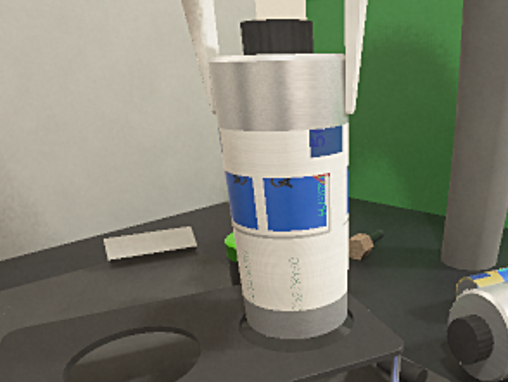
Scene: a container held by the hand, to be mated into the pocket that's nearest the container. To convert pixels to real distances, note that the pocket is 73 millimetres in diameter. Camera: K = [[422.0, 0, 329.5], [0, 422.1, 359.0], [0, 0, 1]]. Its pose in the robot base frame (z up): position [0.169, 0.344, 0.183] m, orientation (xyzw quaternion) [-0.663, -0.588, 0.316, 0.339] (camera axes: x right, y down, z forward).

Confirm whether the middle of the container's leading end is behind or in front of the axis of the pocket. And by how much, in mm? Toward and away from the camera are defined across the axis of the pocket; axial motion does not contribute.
Hard to tell from this view: somewhere between 1.0 mm behind and 11.0 mm behind. I'd look again from closer, or from another side.

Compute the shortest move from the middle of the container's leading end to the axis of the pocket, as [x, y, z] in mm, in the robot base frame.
[2.6, -0.8, 0.0]

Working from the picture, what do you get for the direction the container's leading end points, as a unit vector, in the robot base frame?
[0.00, 0.00, -1.00]

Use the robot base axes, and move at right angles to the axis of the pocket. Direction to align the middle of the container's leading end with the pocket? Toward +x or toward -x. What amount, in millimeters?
Unclear from this view: probably between 1.0 mm -x and 9.0 mm +x. I'd look again from closer, or from another side.

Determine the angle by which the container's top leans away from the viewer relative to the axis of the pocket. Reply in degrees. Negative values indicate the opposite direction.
0
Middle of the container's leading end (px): (297, 315)
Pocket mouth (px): (296, 320)
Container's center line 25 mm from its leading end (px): (294, 278)
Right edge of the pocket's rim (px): (353, 316)
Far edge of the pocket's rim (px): (294, 295)
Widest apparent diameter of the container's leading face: 94 px
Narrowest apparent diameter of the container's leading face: 45 px
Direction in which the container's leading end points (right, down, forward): [0.02, 0.82, 0.57]
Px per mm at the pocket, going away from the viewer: 0.8
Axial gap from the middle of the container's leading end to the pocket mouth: 2.4 mm
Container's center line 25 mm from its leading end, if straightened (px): (294, 278)
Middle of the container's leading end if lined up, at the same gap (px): (296, 317)
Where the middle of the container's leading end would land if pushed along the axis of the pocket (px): (297, 318)
